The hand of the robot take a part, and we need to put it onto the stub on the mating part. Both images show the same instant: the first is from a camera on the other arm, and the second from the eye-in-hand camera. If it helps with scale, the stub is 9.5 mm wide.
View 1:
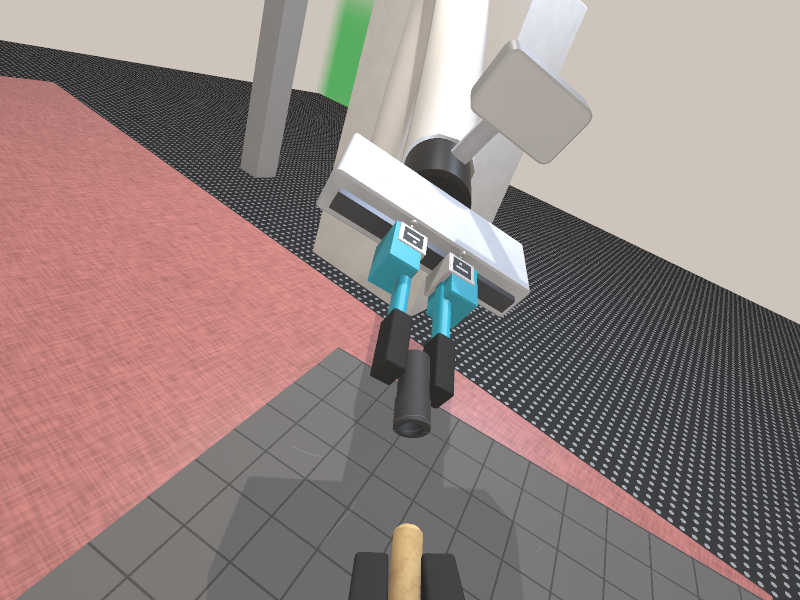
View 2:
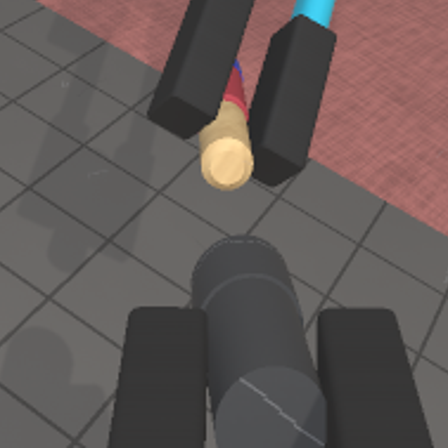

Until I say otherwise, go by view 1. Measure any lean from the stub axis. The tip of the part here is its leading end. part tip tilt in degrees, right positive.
2
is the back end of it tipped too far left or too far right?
left
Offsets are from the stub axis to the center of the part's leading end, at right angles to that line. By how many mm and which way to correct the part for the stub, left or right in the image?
1 mm right
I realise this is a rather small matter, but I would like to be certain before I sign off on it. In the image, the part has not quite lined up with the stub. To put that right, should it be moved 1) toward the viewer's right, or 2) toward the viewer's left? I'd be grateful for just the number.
1
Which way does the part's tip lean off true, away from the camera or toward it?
Away
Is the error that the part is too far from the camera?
Yes
